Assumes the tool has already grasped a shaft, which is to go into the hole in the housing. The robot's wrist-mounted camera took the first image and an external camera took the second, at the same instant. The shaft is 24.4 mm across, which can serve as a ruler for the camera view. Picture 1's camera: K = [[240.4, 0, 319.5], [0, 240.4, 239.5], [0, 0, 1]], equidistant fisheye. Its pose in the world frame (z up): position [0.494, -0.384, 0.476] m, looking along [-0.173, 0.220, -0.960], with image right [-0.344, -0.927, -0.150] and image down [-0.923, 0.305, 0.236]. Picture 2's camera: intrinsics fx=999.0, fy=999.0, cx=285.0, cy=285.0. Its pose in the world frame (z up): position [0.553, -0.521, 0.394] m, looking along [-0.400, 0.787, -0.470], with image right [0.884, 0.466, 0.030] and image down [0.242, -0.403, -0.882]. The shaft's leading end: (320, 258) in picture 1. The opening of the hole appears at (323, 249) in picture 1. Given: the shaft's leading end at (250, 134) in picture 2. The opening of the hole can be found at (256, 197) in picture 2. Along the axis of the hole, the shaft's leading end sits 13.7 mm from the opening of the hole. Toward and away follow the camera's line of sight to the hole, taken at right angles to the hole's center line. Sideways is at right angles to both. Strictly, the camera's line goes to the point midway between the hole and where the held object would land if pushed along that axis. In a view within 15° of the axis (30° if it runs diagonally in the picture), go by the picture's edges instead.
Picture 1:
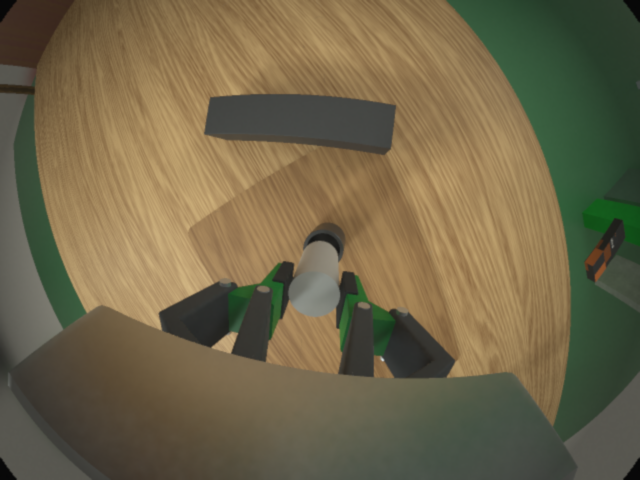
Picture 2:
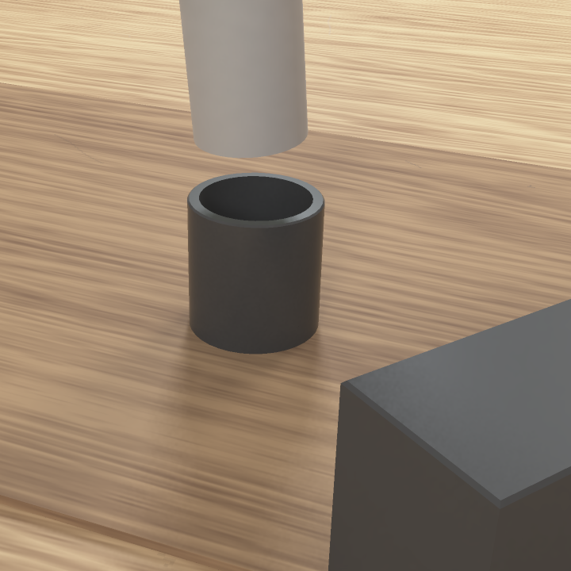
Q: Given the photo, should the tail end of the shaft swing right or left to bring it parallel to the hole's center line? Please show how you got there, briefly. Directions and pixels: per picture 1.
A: Tip at (320, 258)
50 mm back along its center line: (314, 291)
If it were straight, that would be at (304, 290)
The difference has a component of 9.6 px right
At about 2.06 px/mm, that's 9.6 / 2.06 = 4.7 mm
Its tail end leans asin(4.7 / 50) = 5° that way, so its tip points left
Final answer: Left
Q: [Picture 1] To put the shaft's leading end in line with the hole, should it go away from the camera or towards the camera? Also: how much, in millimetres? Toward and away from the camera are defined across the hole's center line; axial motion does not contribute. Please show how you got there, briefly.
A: Picture 1: tip at (320, 258), hole at (323, 249)
Picture 2: tip at (250, 134), hole at (256, 197)
Let g be the gap along the axis, d the offset away from picture 1's camera, and s the offset to the right in picture 1
s ≈ 0.8 mm
In picture 1 it looks 6.3 mm out along the axis: 0.31 g + 0.95 d - 0.01 s = 6.3
In picture 2 it looks 13.4 mm out along the axis: 0.92 g + 0.38 d - 0.11 s = 13.4
Solving: g = 13.8 mm, d = 2.1 mm
Final answer: Towards, 2.1 mm
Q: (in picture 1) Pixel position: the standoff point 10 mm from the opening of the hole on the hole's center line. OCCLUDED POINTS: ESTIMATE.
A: (321, 253)
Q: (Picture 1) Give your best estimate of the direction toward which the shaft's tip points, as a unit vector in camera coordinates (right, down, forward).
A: [0.05, -0.25, 0.97]
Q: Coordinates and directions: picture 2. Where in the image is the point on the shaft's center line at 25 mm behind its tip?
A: (242, 18)
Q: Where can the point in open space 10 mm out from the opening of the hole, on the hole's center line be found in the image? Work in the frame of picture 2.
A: (256, 154)
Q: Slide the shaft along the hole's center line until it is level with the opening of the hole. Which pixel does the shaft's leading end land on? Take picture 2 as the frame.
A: (250, 194)
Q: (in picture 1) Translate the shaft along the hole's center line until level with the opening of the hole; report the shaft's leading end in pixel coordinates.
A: (322, 252)
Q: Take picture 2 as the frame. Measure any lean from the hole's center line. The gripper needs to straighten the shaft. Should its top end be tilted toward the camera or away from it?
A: away
